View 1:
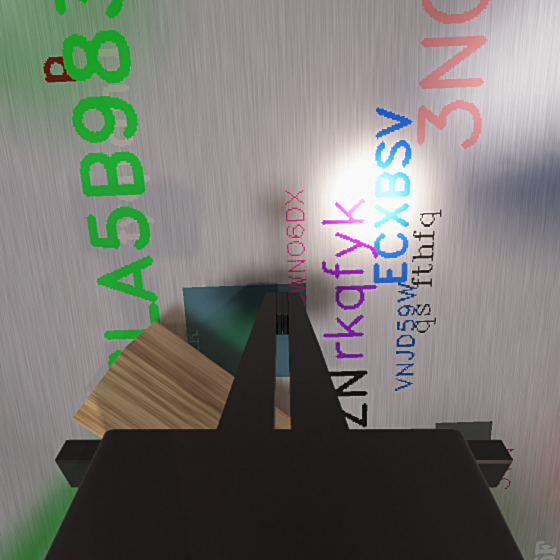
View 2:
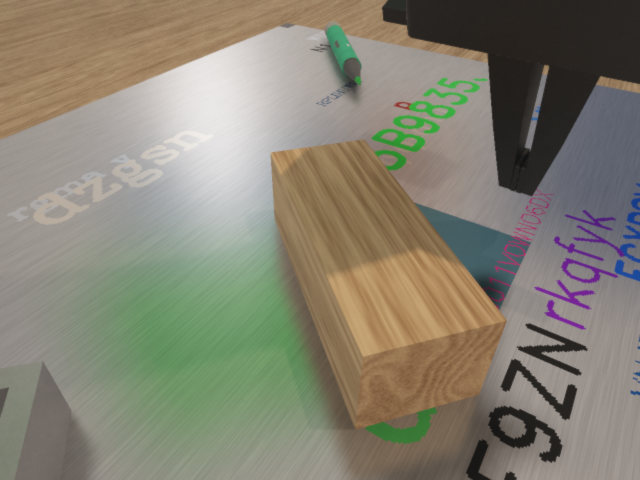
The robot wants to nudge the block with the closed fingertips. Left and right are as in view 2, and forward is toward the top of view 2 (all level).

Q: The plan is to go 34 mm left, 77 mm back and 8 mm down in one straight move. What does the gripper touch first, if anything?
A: The block
